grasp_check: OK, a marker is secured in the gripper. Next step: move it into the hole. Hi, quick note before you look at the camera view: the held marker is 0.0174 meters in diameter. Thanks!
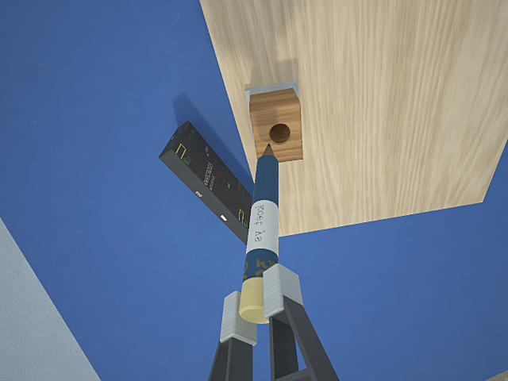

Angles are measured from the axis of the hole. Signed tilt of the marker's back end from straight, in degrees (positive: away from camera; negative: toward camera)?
+4°
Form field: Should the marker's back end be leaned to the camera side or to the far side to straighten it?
The back end should be leaned 4° to the camera side.
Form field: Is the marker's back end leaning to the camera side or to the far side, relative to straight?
The back end leans 4° to the far side.
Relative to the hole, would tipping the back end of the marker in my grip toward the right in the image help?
Yes
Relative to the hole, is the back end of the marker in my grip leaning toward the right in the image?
No
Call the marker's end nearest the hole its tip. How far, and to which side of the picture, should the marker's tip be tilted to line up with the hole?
6° to the left
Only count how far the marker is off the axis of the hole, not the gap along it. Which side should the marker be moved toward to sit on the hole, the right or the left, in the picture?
right
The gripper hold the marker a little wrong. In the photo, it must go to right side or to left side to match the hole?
Right side
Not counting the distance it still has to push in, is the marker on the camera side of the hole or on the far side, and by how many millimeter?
On the far side, 7 mm.
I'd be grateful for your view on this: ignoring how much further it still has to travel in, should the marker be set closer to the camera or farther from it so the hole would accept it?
closer
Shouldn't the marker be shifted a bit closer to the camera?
Yes
